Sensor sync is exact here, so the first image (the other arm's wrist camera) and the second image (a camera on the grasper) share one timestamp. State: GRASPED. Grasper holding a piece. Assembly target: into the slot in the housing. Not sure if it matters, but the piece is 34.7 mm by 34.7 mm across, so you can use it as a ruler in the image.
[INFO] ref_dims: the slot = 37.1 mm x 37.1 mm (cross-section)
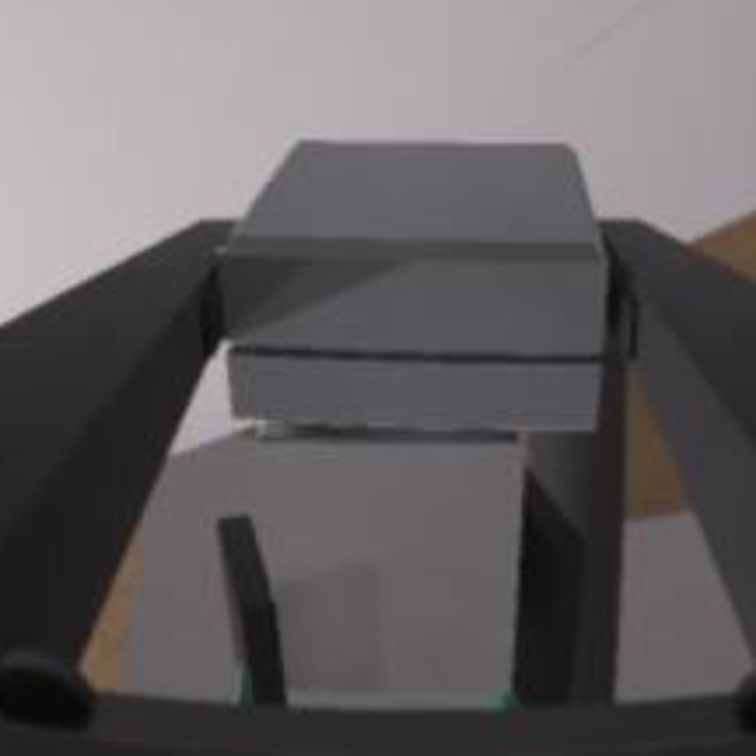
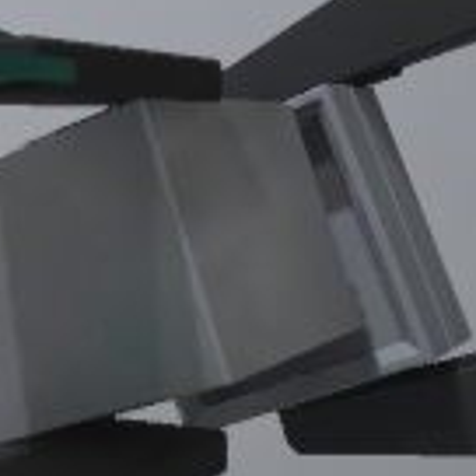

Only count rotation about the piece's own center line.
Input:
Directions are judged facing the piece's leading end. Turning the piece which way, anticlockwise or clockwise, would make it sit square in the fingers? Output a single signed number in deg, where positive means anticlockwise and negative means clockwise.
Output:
+18
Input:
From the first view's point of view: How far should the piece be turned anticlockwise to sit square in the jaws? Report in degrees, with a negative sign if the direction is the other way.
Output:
+18
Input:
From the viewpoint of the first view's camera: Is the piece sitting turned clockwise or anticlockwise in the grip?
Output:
clockwise
